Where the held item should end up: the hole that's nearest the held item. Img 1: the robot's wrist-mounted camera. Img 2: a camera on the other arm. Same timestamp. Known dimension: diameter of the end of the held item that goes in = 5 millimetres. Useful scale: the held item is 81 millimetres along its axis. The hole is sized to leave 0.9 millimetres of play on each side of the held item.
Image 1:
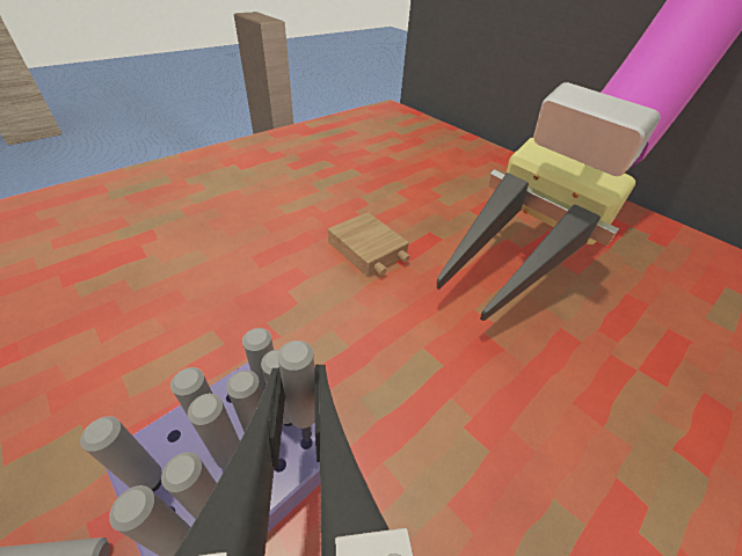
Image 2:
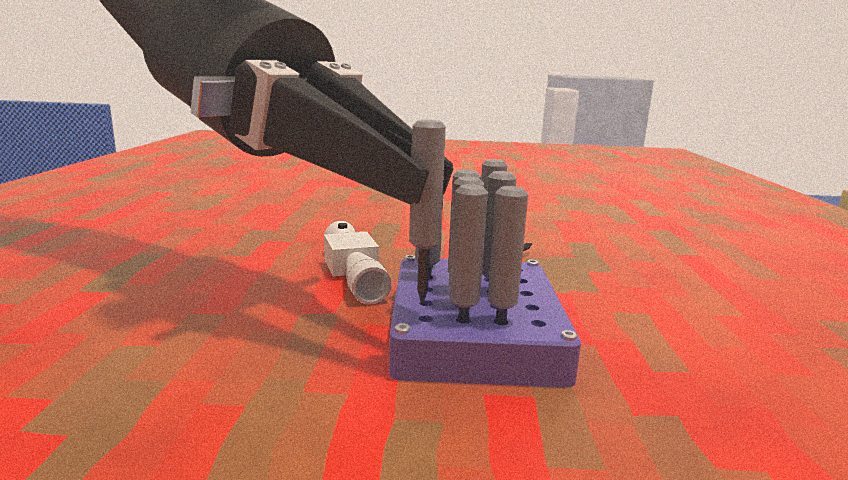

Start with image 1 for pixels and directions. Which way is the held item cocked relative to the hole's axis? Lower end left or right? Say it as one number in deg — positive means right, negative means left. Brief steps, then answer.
Lower end at (307, 440)
50 mm back along its center line: (301, 393)
If it were straight, that would be at (300, 393)
The difference has a component of 0.1 px right
At about 2.34 px/mm, that's 0.1 / 2.34 = 0.0 mm
Its upper end leans asin(0.0 / 50) = 0° that way
=> 0
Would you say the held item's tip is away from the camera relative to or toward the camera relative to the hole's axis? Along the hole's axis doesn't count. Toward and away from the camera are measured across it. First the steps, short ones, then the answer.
Image 1: lower end at (307, 440), hole at (306, 443)
Image 2: lower end at (422, 304), hole at (425, 318)
Let g be the gap along the axis, d the offset away from image 1's camera, and s the offset to the right in image 1
s ≈ 0.9 mm
In image 1 it looks 1.0 mm out along the axis: 0.38 g + 0.92 d = 1.0
In image 2 it looks 6.2 mm out along the axis: 0.9 g - 0.2 d - 0.39 s = 6.2
Solving: g = 6.9 mm, d = -1.8 mm
=> toward
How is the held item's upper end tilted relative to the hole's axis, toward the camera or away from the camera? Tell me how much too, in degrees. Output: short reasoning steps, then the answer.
If it were straight, the held item would be seen about 23° from end-on
It's seen about 23° from end-on
Its upper end leans 23 - 23 = 0°
=> 0 degrees
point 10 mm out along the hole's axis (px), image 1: (305, 435)
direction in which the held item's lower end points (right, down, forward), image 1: [-0.06, 0.73, 0.68]
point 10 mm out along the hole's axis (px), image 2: (426, 298)
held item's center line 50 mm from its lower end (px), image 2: (426, 196)
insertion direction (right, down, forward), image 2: [-0.03, 0.95, 0.31]
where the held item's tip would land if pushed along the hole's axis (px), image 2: (421, 318)
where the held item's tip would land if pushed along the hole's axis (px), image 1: (308, 445)
